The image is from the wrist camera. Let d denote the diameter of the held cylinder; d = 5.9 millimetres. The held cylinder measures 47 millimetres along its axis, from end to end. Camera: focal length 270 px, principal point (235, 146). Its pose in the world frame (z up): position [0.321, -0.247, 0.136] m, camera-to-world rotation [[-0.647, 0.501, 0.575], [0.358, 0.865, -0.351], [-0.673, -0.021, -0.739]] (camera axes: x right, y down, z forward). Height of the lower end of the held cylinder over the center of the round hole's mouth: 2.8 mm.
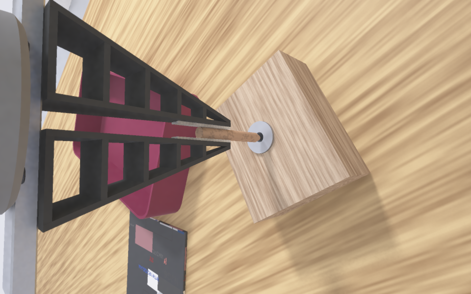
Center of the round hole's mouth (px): (259, 137)
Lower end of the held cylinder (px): (258, 137)
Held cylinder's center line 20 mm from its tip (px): (236, 135)
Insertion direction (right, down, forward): [0.67, 0.02, 0.74]
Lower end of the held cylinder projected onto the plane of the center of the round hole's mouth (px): (261, 138)
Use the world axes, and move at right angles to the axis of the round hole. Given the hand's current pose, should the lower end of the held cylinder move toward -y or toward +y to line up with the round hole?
-y
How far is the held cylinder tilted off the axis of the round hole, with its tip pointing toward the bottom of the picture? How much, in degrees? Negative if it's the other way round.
+0.4
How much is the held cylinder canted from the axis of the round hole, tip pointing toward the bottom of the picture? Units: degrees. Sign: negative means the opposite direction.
+0.4
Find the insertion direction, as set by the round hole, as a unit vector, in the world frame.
[0.00, 0.00, -1.00]
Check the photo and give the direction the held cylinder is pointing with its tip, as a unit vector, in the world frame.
[-0.01, 0.02, -1.00]
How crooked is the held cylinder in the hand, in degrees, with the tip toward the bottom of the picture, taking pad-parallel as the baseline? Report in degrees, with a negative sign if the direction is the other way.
0.0
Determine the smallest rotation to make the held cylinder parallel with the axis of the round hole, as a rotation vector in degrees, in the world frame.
[-1, -1, 0]
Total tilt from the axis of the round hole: 1.2°
